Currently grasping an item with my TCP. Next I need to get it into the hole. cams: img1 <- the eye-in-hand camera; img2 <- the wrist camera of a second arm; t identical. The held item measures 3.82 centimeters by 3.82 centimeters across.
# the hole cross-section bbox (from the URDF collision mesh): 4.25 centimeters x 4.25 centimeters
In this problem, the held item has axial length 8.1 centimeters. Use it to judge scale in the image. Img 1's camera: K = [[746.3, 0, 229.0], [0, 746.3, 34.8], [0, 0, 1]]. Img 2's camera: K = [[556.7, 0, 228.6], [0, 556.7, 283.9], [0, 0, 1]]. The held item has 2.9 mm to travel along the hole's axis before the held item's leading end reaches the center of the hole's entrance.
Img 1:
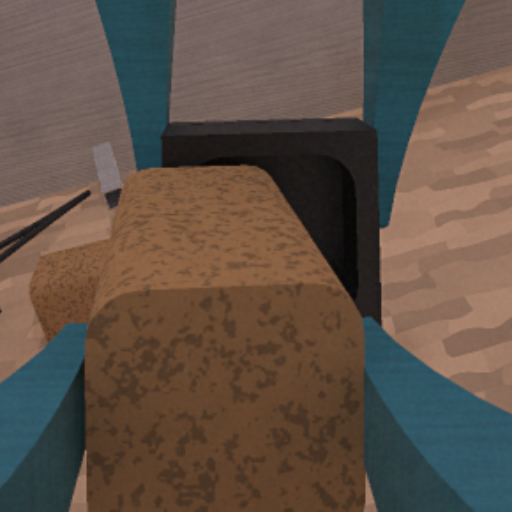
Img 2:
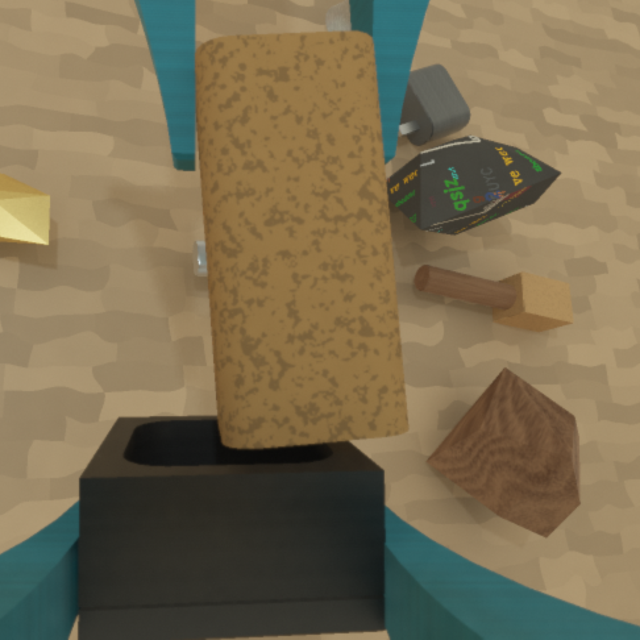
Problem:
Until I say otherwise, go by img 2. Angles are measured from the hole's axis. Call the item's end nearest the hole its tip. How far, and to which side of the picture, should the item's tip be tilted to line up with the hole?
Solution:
4° to the left
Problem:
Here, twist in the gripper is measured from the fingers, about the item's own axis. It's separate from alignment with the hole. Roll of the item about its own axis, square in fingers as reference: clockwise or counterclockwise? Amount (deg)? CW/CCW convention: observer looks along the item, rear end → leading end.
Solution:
0 degrees
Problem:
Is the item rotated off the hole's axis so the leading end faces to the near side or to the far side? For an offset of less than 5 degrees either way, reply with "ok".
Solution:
ok
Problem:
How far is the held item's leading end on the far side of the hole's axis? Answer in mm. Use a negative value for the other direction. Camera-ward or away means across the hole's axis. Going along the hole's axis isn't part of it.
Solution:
1.9
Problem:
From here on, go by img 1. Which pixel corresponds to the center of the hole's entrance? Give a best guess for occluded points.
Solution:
[272, 241]
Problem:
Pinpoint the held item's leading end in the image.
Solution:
[199, 244]
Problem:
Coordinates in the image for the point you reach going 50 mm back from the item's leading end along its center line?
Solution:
[212, 330]
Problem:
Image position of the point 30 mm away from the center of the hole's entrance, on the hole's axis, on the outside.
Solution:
[282, 281]
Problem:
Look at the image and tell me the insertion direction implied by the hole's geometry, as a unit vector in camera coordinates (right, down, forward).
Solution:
[-0.02, 0.00, 1.00]
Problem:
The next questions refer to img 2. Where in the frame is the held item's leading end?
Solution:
[304, 424]
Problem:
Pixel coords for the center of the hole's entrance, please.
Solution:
[225, 438]
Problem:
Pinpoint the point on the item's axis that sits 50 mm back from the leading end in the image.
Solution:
[286, 205]
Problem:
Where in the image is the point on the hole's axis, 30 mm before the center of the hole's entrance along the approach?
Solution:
[224, 304]
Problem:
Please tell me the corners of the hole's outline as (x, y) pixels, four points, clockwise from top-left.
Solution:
[137, 420], [299, 418], [344, 462], [116, 467]
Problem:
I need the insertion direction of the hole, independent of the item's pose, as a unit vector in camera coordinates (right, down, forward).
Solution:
[0.00, 1.00, -0.04]
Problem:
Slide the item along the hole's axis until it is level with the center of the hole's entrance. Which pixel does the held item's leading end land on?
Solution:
[304, 437]
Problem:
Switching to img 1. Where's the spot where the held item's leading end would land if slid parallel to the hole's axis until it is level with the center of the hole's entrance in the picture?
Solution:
[200, 241]
